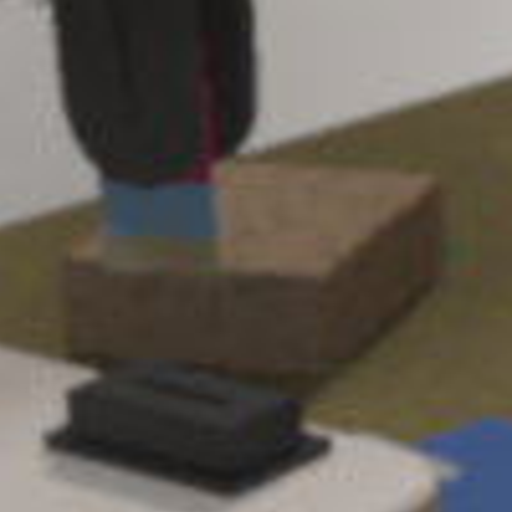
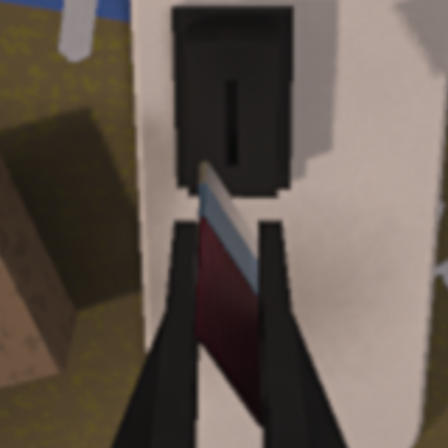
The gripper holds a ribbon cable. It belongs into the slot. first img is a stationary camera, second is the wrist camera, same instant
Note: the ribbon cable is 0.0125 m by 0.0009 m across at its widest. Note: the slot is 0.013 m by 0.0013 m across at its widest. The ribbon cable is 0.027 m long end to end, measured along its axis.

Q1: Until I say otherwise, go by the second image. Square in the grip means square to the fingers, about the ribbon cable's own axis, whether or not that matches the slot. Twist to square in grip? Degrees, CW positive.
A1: +29°
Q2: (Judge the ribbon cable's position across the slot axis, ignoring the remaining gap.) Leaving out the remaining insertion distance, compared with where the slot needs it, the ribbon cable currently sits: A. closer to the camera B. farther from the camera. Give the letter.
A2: B
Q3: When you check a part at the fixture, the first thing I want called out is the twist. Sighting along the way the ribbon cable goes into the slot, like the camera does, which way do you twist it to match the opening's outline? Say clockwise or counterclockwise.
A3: clockwise
